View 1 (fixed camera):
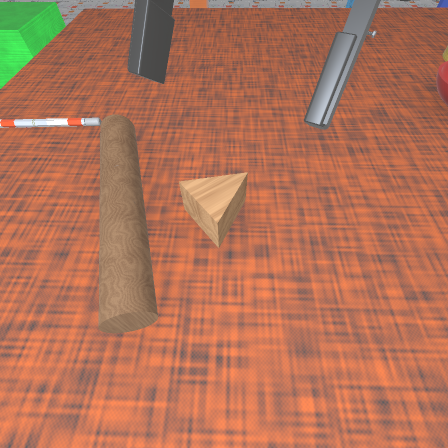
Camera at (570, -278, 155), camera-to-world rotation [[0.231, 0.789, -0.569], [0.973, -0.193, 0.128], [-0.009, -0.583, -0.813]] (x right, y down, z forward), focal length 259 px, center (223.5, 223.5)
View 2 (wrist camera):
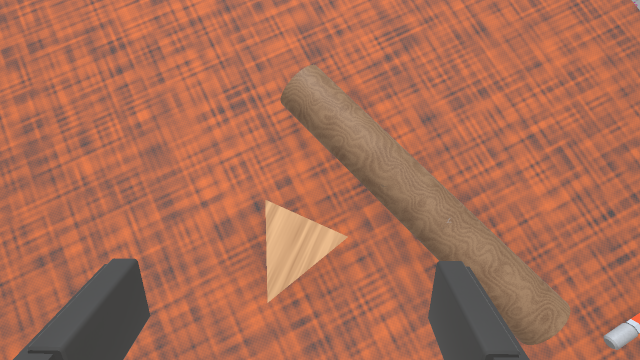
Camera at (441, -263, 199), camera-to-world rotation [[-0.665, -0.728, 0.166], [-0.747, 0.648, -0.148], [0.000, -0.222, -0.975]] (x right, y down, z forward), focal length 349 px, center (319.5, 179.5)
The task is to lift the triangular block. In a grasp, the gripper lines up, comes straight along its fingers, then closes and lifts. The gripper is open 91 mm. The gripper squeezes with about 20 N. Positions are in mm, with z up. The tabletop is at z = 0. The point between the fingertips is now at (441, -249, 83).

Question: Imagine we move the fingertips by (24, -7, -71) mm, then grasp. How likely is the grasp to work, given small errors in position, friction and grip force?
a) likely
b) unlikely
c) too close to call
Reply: a
